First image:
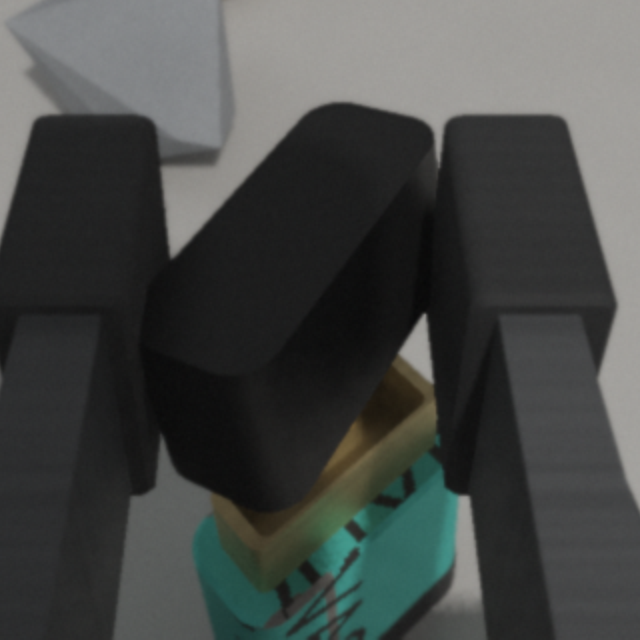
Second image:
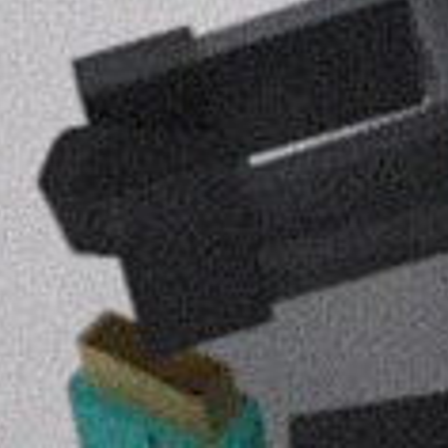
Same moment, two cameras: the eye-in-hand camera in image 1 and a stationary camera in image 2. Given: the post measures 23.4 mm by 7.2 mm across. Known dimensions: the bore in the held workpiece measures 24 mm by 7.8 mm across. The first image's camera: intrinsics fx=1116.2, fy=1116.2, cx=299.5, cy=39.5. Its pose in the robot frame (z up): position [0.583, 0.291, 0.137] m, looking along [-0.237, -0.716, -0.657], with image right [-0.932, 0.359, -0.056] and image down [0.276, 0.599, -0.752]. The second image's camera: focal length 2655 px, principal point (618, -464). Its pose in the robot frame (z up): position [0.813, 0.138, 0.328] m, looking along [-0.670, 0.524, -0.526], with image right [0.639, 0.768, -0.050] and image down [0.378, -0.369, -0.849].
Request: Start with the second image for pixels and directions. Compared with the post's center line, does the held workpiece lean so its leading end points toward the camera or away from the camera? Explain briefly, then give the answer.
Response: Leading end at (168, 226)
10 mm back along its center line: (147, 182)
If it were straight, that would be at (158, 173)
The difference has a component of 5.3 px toward the camera
At about 5.29 px/mm, that's 5.3 / 5.29 = 1.0 mm
Its tail end leans asin(1.0 / 10) = 6° that way, so its leading end points away from the camera
Answer: Away
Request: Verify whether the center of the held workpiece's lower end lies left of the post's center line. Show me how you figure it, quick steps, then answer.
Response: Leading end at (168, 226), post at (153, 354)
Gap along the axis ≈ 22.9 mm
Pushed straight on, it lands at (191, 343)
Its miss has a component of 39.0 px right
Scale that way ≈ 7.35 px/mm
Offset = 39.0 / 7.35 = 5.3 mm
Answer: No
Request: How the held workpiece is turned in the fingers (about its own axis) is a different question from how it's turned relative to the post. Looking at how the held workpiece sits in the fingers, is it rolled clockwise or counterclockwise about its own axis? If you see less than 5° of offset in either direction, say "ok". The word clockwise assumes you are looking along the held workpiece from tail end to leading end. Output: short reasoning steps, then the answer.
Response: Across its leading end, its midline runs from (75, 220) to (263, 233)
Square in the fingers, that would run from (71, 266) to (264, 187)
So it's rolled about 32° clockwise
Answer: Clockwise
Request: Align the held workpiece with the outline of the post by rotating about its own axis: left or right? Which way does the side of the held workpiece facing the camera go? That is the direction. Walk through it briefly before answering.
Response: Across its leading end, its midline runs from (75, 220) to (263, 233)
Matched to the post, that would run from (91, 193) to (248, 261)
So it's rolled about 19° right
Answer: Left
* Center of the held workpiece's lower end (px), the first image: (319, 354)
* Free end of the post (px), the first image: (327, 443)
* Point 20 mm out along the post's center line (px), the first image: (318, 318)
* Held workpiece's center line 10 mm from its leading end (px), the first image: (299, 259)
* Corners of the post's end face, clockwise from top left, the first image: (205, 496), (390, 345), (442, 393), (255, 555)
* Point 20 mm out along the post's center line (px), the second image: (132, 253)
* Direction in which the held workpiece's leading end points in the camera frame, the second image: [0.17, 0.76, 0.63]
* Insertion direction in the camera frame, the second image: [0.05, 0.85, 0.53]
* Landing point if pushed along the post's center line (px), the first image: (330, 497)
